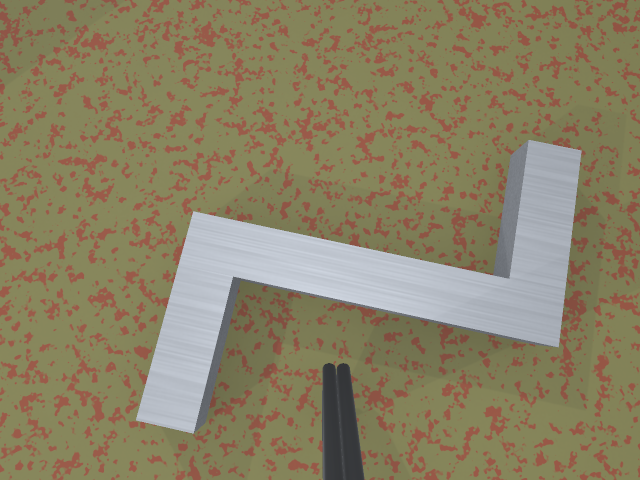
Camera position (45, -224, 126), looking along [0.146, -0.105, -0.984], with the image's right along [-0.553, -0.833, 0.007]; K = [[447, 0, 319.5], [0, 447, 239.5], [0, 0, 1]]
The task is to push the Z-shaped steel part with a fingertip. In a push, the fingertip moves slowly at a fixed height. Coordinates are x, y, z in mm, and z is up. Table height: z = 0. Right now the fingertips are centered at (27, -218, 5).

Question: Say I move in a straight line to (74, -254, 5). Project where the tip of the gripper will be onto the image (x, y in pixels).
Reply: (347, 175)

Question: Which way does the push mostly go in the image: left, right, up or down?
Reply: up

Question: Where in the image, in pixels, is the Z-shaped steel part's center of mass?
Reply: (368, 279)

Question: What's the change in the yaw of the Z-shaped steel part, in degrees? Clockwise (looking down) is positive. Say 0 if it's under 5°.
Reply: 32

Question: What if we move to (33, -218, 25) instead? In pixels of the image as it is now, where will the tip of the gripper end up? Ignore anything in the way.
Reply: (323, 382)

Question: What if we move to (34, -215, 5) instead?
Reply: (310, 379)

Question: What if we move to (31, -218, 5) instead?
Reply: (326, 378)
